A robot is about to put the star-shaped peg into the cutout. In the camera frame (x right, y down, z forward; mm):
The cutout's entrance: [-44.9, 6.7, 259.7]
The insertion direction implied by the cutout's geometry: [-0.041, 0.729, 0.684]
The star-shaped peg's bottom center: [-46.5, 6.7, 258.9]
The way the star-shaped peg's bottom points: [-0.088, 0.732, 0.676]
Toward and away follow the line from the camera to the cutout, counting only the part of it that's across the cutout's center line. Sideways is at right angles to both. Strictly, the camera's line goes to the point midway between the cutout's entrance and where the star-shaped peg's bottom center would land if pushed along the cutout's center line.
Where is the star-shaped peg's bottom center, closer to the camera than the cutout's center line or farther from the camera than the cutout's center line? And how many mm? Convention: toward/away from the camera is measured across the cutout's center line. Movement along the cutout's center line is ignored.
closer, 0.3 mm

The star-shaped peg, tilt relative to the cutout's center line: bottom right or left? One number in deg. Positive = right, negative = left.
-2.8

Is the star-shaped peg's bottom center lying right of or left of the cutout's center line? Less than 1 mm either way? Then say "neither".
left
